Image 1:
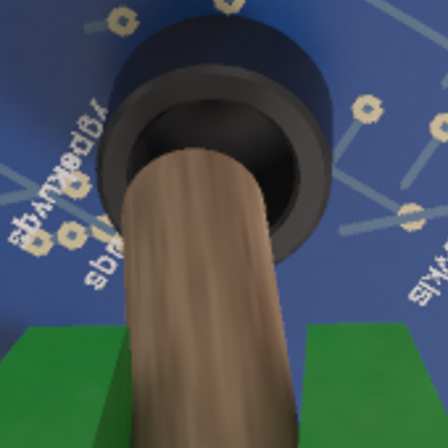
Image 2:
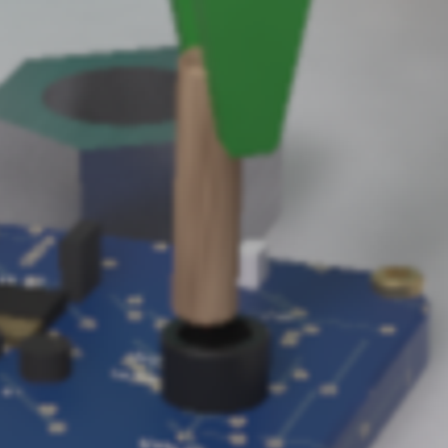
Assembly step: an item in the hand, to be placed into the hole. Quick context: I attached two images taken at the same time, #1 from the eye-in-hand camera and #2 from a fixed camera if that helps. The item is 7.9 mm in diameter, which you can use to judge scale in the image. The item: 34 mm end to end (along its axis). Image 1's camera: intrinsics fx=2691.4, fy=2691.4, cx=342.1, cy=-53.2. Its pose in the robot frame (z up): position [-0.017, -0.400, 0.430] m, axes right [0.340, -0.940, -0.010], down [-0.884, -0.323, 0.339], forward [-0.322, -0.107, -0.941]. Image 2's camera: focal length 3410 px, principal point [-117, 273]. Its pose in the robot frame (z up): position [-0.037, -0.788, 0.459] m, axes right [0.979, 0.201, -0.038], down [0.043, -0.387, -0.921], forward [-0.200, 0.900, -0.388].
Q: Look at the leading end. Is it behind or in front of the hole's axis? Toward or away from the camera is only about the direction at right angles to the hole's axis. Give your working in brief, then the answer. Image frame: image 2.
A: Image 2: leading end at [205, 311], hole at [214, 331]
Image 1: leading end at [192, 209], hole at [213, 177]
Let g be the gap along the axis, d the offset away from image 2's camera, and s the offset to the right in image 2
s ≈ -1.1 mm
In image 2 it looks 2.4 mm out along the axis: 0.91 g + 0.4 d = 2.4
In image 1 it looks -0.9 mm across the axis (right is positive): -1.0 d + 0.1 s = -0.9
Solving: g = 2.3 mm, d = 0.8 mm
Final answer: Behind

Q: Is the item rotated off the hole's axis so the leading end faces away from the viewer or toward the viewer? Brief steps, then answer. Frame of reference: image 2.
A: If it were straight, the item would be seen about 66° from end-on
It's seen about 61° from end-on
Its tail end leans 66 - 61 = 5° toward the viewer, so its leading end points away from the viewer
Final answer: Away

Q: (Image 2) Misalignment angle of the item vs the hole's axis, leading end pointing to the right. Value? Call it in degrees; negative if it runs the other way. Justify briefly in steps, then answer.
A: Leading end at [205, 311]
20 mm back along its center line: [209, 162]
If it were straight, that would be at [205, 155]
The difference has a component of 4.3 px to the right
At about 8.53 px/mm, that's 4.3 / 8.53 = 0.5 mm
Its tail end leans asin(0.5 / 20) = 1° that way, so its leading end points to the left
Final answer: -1
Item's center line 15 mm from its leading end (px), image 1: [205, 336]
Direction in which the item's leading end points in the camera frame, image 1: [-0.09, -0.34, 0.94]
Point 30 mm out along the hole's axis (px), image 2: [214, 96]
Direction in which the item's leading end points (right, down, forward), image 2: [0.02, 0.88, 0.48]
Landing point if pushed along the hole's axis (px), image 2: [205, 328]
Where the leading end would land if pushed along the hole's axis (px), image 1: [195, 191]

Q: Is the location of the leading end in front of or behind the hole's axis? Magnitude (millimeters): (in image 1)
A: 1.1 mm behind

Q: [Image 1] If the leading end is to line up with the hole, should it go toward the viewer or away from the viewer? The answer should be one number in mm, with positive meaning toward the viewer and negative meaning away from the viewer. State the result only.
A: 1.1
